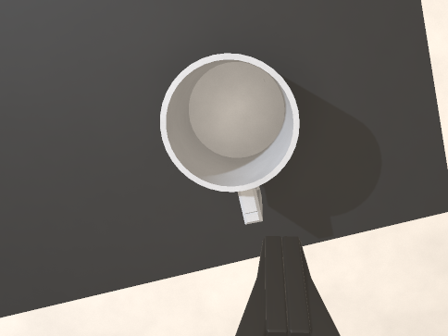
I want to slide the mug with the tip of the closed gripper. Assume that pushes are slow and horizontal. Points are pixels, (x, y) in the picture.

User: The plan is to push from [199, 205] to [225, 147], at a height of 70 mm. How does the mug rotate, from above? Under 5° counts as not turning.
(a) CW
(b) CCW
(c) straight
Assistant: c
